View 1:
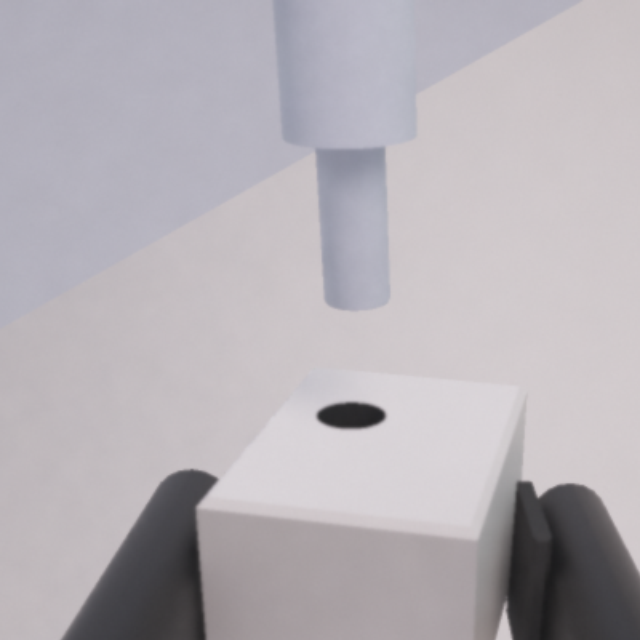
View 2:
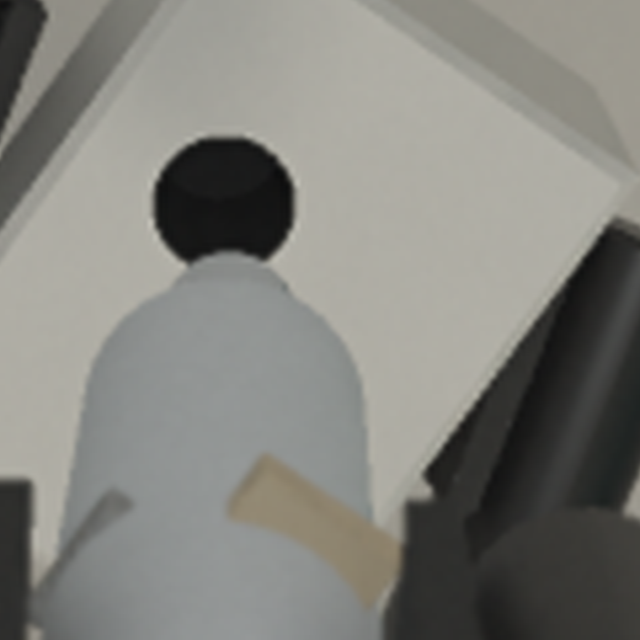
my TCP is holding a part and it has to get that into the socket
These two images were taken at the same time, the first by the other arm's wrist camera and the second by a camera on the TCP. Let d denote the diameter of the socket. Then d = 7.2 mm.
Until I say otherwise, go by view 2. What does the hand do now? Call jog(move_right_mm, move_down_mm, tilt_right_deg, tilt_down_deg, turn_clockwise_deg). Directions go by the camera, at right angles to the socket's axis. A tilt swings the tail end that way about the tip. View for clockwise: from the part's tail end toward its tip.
jog(0.0, -2.1, 2, 0, 0)

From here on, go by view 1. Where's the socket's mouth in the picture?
(351, 415)

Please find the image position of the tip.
(357, 300)

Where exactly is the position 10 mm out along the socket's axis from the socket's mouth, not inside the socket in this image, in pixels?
(350, 322)

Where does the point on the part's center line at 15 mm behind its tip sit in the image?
(350, 140)

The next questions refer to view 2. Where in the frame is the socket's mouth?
(224, 205)

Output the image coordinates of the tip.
(229, 317)

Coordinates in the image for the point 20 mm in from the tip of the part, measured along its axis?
(222, 447)

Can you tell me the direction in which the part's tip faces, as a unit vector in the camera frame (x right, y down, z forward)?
[-0.04, -0.26, 0.97]

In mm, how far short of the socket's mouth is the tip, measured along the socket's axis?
12.8 mm

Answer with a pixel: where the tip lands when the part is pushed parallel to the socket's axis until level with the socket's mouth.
(224, 246)

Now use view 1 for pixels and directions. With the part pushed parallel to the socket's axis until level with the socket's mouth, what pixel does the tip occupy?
(358, 423)

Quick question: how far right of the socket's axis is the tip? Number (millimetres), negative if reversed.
0.7

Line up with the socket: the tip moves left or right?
left
